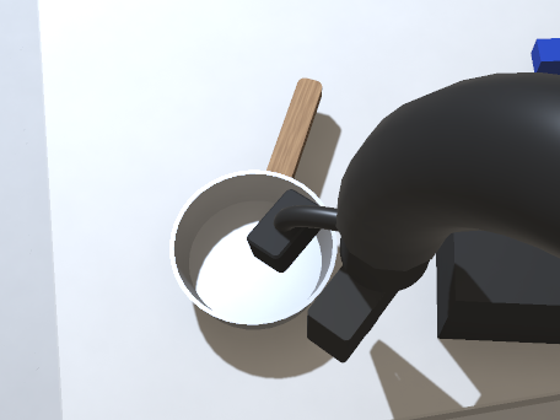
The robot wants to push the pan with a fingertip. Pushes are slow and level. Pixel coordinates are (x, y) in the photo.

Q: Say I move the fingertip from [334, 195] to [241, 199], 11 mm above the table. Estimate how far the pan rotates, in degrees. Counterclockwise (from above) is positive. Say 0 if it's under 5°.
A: 36
